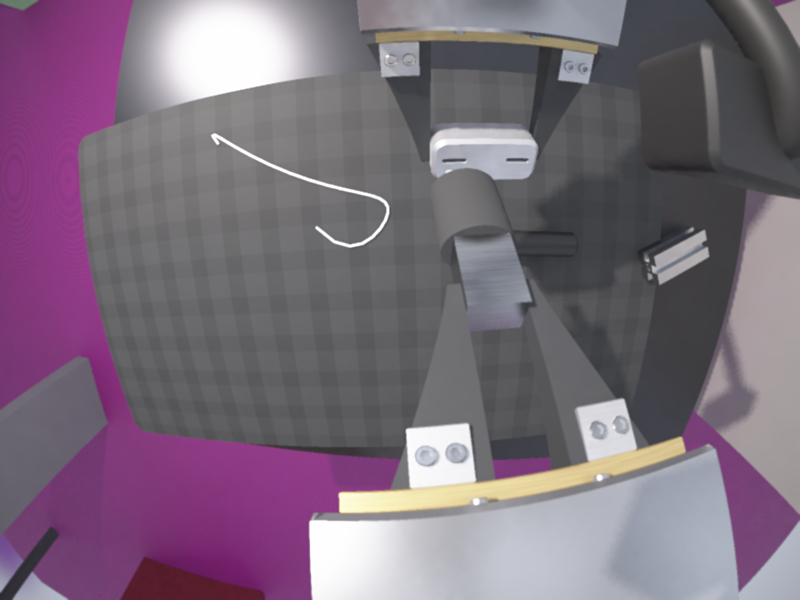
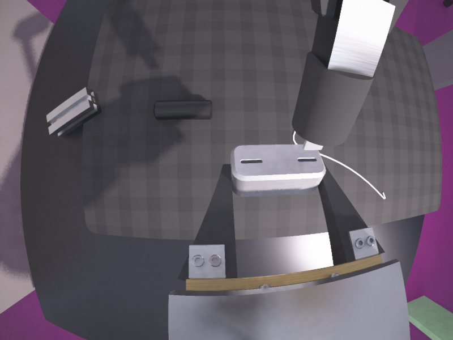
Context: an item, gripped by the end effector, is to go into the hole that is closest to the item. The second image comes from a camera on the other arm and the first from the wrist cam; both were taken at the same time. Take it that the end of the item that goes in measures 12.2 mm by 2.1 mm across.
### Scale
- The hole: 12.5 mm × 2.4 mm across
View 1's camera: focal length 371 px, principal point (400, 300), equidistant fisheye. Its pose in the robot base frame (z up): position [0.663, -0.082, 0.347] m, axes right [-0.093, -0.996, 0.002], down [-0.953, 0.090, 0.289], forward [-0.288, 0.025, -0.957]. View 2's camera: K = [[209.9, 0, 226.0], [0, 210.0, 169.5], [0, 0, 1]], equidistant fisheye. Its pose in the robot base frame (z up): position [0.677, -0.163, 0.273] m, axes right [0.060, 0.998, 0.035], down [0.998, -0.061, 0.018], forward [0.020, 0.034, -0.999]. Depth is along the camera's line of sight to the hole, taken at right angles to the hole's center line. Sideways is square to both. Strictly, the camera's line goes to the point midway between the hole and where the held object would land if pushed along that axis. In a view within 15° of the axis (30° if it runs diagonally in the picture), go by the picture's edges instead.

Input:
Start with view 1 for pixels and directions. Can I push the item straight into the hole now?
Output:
Yes. It's lined up and straight, so push it straight in.
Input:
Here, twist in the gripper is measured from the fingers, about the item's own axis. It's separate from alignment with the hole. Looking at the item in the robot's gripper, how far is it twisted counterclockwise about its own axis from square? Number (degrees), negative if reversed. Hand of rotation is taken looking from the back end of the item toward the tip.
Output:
0
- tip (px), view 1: (457, 171)
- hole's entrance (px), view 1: (454, 160)
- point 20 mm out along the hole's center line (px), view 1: (461, 184)
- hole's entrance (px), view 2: (307, 159)
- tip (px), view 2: (312, 148)
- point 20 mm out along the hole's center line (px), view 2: (317, 135)
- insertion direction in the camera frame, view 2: [0.01, 0.61, 0.79]
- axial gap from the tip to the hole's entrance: 9.5 mm
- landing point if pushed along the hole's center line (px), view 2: (307, 159)
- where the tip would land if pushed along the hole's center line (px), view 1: (454, 160)
